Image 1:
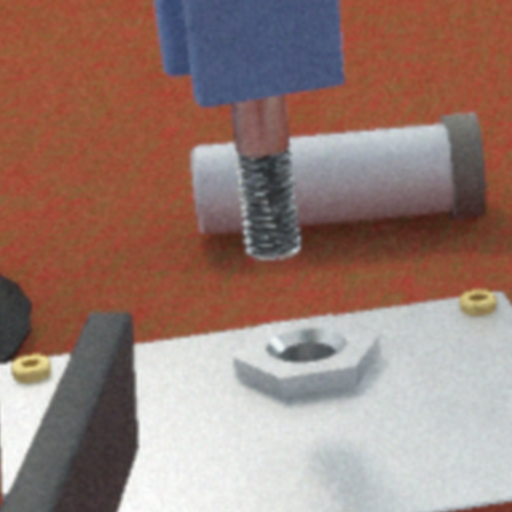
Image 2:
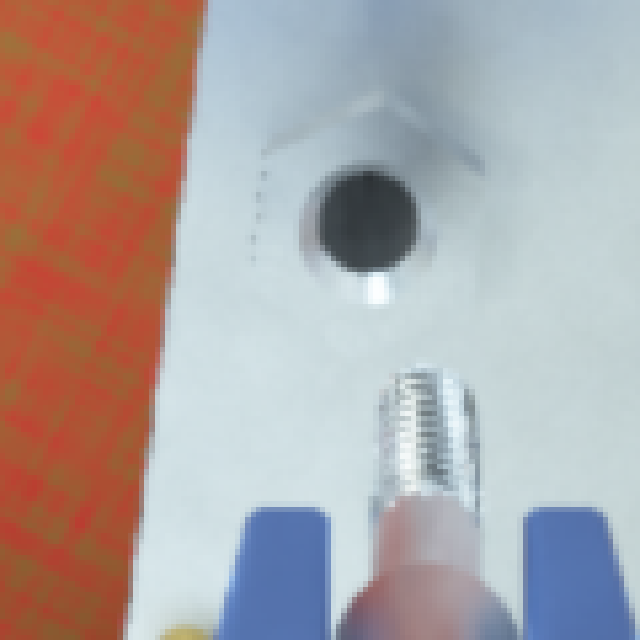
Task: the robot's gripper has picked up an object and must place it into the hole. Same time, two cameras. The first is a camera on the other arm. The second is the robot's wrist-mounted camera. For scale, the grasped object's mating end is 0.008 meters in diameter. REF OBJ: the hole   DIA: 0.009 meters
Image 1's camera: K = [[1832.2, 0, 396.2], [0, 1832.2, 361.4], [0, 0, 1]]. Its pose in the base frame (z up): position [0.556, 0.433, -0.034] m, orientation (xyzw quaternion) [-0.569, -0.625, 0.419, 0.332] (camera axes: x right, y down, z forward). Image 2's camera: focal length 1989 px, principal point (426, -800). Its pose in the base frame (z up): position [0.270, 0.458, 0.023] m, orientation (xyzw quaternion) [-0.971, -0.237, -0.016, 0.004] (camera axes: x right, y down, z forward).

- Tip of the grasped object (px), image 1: (273, 250)
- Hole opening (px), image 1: (306, 345)
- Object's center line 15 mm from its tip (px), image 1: (263, 150)
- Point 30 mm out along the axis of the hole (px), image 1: (288, 155)
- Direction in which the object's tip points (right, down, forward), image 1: [0.07, 0.91, 0.40]
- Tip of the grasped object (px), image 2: (426, 411)
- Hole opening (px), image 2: (368, 232)
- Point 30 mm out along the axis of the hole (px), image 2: (369, 449)
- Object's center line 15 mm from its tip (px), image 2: (426, 541)
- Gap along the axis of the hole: 18 mm
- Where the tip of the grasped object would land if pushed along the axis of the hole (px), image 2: (420, 285)
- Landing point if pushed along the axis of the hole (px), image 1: (284, 362)

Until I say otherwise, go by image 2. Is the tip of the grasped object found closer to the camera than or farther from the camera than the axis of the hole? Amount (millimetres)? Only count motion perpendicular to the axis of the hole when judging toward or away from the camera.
5 mm farther

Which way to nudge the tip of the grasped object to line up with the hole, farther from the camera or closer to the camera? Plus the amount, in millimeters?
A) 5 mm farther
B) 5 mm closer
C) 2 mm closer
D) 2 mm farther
B
